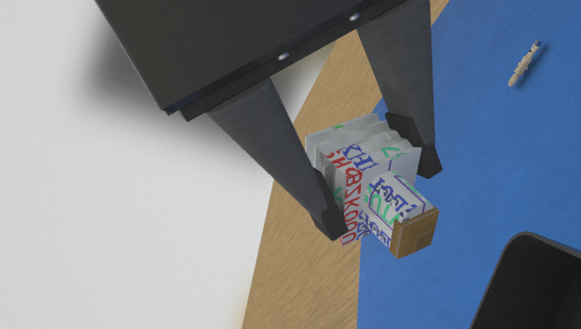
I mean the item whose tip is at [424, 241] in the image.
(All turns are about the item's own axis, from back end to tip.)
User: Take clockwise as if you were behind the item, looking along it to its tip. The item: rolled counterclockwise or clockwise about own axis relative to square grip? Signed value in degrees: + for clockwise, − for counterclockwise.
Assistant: -15

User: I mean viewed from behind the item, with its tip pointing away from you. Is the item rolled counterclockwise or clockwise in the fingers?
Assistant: Counterclockwise

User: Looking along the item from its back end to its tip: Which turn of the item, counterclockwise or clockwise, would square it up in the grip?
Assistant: Clockwise

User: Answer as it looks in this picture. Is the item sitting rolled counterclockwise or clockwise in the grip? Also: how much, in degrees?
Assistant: 15° clockwise
